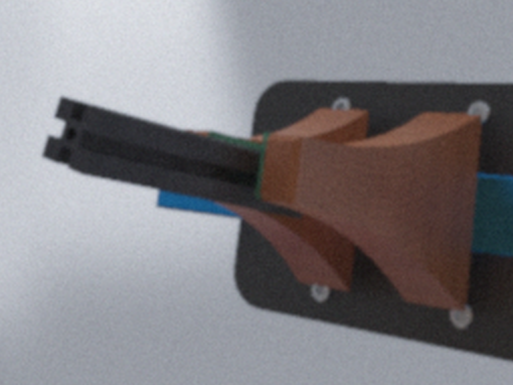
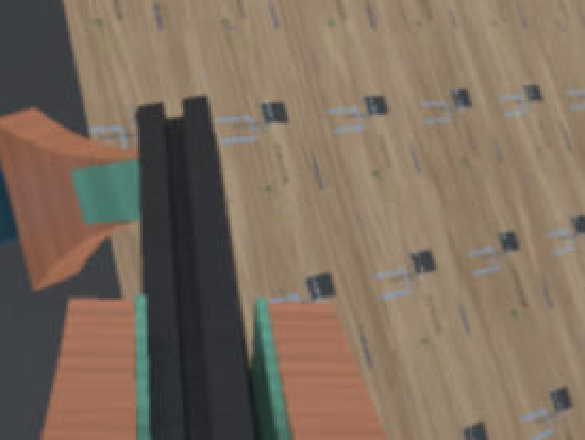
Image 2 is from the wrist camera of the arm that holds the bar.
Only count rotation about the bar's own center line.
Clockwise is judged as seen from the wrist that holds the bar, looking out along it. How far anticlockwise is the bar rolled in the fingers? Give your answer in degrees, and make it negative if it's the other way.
+12
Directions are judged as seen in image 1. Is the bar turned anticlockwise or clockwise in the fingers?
Clockwise
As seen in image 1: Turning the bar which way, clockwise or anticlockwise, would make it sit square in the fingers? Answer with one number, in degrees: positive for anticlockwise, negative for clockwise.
+12
